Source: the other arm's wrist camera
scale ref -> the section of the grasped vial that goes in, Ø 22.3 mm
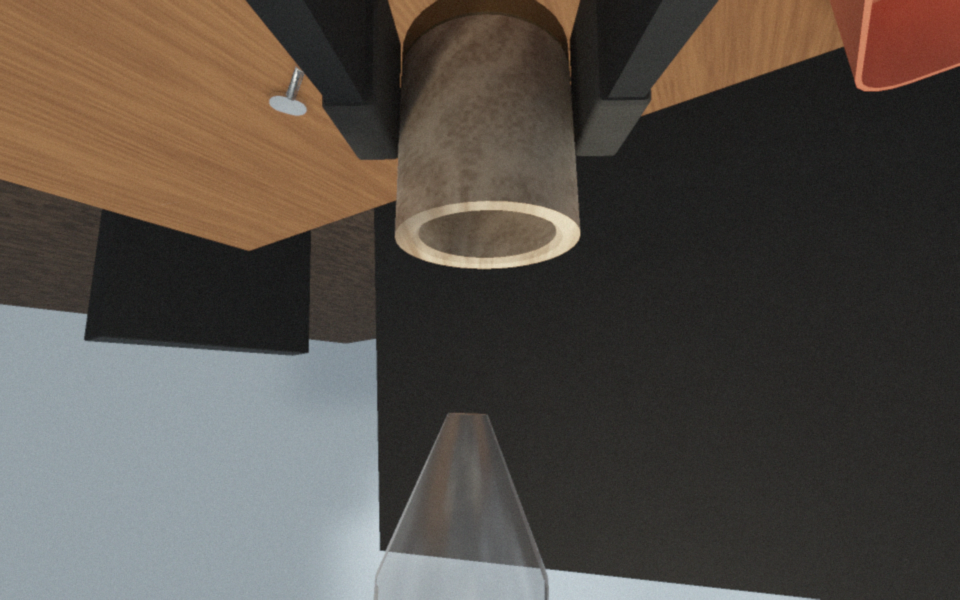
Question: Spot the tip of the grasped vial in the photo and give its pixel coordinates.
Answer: (467, 414)
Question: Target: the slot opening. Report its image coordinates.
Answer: (487, 241)
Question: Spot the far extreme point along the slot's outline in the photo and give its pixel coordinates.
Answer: (486, 262)
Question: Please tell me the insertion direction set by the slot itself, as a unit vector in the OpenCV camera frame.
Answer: [-0.01, -0.97, 0.22]
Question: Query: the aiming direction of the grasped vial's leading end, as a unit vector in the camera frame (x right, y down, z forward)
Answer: [0.03, -0.98, 0.22]
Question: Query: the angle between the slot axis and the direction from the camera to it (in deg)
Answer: 69
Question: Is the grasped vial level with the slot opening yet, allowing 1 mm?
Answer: no
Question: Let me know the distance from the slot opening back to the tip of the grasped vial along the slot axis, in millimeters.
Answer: 28
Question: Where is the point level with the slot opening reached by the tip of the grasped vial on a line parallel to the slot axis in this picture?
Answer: (467, 228)
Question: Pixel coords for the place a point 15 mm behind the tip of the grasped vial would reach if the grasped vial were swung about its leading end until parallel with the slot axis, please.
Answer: (467, 530)
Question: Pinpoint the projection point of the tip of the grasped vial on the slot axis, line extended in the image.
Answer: (489, 412)
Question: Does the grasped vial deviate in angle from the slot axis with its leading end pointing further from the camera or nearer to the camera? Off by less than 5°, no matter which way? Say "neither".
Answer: neither
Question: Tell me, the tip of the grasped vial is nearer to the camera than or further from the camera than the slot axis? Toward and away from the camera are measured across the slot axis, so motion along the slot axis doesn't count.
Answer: nearer
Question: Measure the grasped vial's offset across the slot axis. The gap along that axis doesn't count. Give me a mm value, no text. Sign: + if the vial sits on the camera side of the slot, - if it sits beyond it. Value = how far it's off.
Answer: 6
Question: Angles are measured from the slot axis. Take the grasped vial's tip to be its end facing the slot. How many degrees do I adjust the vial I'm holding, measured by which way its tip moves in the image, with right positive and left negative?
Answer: -2°
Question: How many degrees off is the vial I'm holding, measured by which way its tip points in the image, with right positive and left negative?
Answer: 2°
